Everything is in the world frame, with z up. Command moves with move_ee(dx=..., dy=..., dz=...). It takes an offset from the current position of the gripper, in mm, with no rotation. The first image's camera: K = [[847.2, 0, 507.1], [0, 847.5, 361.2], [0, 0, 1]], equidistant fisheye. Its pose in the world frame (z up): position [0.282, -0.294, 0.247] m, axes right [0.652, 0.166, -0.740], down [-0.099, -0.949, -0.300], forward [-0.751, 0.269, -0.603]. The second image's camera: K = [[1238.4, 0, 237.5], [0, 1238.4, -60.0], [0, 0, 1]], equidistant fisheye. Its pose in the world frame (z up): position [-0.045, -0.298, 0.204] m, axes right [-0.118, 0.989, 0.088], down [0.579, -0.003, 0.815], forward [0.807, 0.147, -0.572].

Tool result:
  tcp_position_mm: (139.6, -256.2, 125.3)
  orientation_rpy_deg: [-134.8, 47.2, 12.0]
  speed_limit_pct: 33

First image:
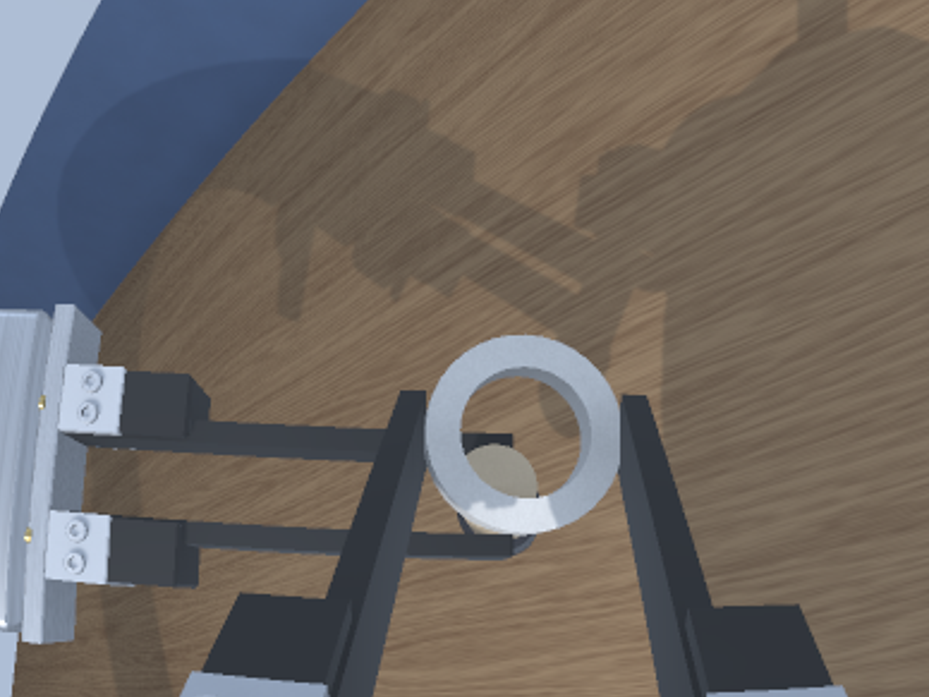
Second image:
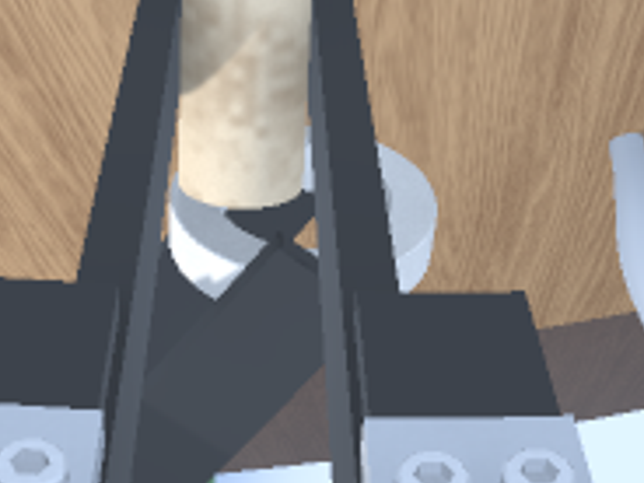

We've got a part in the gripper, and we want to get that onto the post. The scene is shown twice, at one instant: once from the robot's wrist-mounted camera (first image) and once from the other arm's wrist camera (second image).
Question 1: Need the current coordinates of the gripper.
(139.6, -256.2, 125.3)

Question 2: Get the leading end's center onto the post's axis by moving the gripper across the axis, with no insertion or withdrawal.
move_ee(dx=-2.6, dy=-11.2, dz=2.9)
